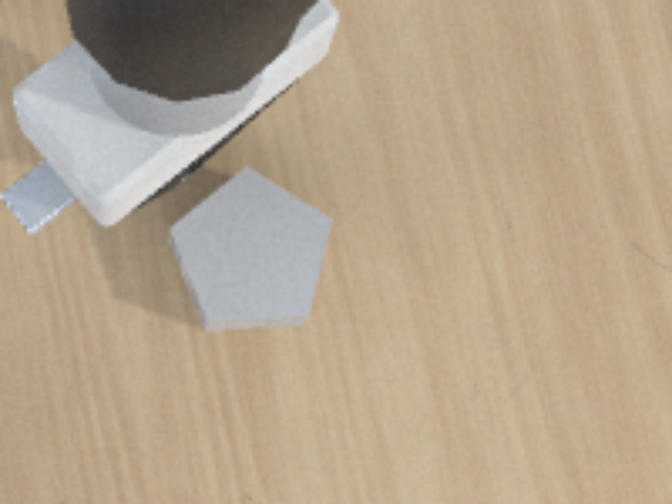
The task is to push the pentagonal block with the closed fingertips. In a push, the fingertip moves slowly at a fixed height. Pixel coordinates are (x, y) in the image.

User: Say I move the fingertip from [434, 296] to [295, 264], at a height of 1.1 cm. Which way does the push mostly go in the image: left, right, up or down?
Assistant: left

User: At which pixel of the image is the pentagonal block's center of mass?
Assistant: [251, 255]

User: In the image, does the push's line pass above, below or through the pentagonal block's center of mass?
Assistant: Through it

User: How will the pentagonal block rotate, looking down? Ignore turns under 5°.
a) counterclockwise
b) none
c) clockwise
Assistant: b
